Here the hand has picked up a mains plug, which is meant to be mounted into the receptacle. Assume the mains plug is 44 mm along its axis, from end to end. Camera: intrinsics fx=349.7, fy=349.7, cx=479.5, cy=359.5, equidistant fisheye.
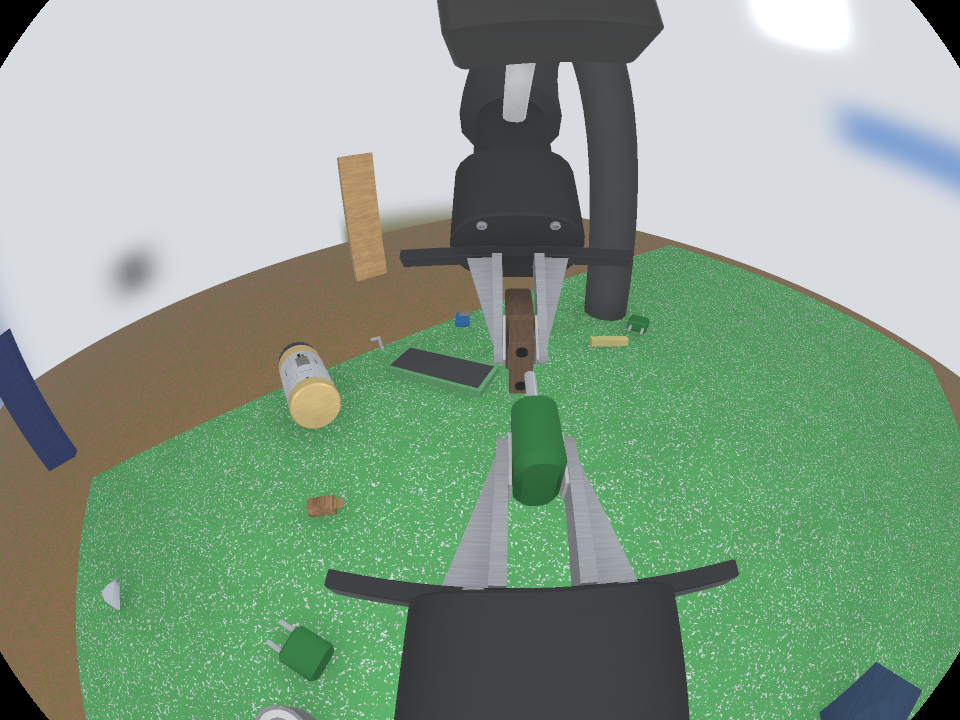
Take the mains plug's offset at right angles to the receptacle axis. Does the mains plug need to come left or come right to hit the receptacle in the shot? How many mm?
Left, 2 mm
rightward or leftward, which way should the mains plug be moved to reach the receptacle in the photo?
leftward
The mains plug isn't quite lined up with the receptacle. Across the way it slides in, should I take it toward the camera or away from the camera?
toward
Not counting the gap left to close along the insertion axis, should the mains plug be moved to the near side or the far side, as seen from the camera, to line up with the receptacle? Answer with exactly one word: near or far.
near
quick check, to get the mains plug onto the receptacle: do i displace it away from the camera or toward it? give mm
toward the camera, 1 mm
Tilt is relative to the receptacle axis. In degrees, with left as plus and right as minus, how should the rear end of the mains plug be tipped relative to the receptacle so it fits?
+2°
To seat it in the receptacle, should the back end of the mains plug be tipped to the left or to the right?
left
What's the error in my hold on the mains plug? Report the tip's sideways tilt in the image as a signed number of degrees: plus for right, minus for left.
-2°
